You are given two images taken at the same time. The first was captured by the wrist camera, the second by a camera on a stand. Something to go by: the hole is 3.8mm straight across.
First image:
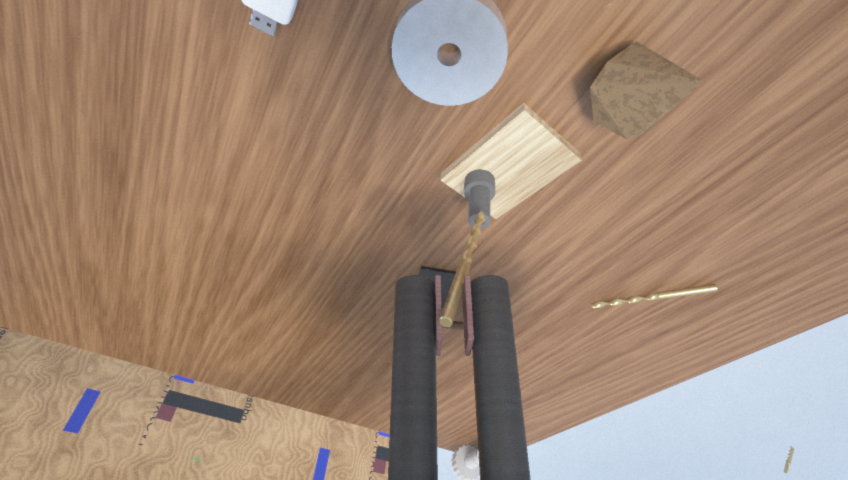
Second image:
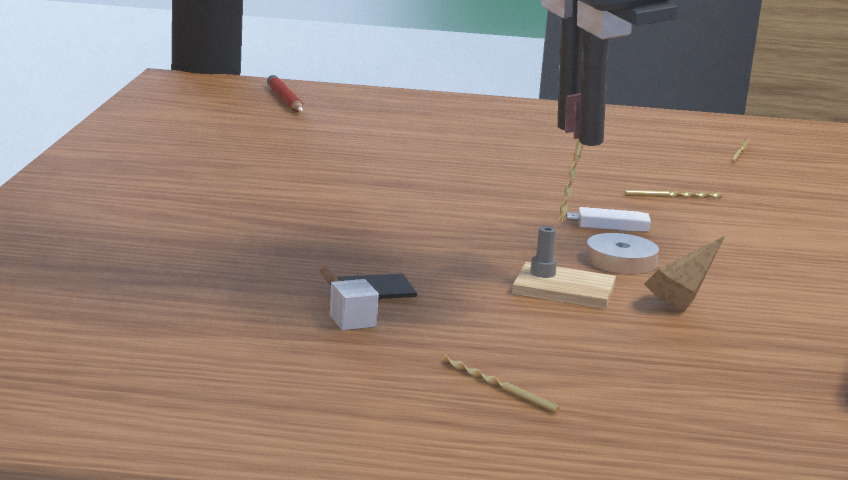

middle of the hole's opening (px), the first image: [479, 221]
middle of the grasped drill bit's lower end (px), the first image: [481, 215]
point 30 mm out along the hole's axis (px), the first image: [478, 287]
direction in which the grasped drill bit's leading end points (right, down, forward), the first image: [0.26, -0.50, 0.83]
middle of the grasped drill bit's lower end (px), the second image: [560, 221]
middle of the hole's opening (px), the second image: [547, 228]
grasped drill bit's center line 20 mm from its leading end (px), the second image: [570, 180]
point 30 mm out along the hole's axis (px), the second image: [553, 168]
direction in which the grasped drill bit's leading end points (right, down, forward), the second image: [-0.24, 0.97, 0.06]
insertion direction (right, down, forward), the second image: [-0.06, 0.94, 0.34]
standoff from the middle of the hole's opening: 3.2 mm
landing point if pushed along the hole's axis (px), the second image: [559, 228]
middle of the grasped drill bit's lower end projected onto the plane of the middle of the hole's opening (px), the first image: [481, 208]

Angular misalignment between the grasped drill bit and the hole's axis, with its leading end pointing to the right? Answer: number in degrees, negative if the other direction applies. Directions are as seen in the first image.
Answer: 9

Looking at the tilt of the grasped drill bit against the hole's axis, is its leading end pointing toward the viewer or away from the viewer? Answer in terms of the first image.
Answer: away

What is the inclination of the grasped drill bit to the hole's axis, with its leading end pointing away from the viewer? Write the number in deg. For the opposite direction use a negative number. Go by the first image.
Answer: 17

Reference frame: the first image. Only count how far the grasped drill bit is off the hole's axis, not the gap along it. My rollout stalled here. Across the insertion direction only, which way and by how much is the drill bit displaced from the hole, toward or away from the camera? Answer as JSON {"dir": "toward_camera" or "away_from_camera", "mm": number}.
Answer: {"dir": "toward_camera", "mm": 6.4}

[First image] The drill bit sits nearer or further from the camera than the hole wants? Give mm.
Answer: Nearer, 6.4 mm.
